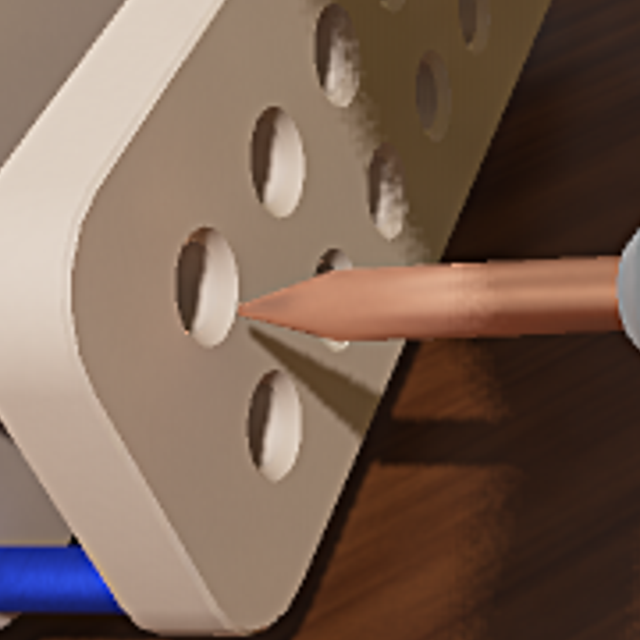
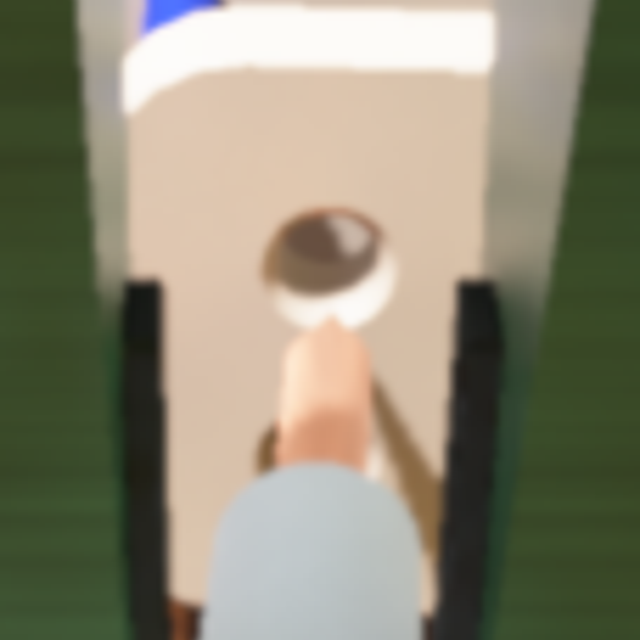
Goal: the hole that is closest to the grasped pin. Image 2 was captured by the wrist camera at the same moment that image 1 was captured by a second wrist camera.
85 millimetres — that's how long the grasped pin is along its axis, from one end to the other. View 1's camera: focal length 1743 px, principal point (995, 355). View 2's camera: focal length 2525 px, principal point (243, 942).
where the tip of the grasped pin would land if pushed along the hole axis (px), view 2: (331, 306)
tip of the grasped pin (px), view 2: (332, 316)
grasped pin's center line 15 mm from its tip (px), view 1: (435, 301)
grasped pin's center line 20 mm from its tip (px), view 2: (323, 458)
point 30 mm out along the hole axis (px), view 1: (630, 286)
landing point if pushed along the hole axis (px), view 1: (222, 310)

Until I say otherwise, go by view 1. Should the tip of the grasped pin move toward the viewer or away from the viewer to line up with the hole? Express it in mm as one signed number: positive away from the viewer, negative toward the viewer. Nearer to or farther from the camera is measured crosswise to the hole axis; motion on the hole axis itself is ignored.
-2

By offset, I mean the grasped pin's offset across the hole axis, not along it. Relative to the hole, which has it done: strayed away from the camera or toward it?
away

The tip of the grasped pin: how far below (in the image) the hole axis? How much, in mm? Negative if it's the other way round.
+2
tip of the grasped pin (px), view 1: (240, 310)

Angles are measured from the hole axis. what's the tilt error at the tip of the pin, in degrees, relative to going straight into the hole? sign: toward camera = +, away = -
-6.8°
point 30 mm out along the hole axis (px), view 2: (343, 542)

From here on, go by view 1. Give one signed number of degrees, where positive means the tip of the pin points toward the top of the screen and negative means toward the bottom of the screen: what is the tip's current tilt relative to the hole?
-2.4

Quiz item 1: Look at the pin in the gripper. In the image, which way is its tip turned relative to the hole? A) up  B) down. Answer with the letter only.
B
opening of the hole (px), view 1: (207, 286)
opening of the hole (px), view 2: (328, 269)

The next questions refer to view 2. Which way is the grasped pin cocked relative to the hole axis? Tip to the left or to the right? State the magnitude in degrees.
right, 2.7°
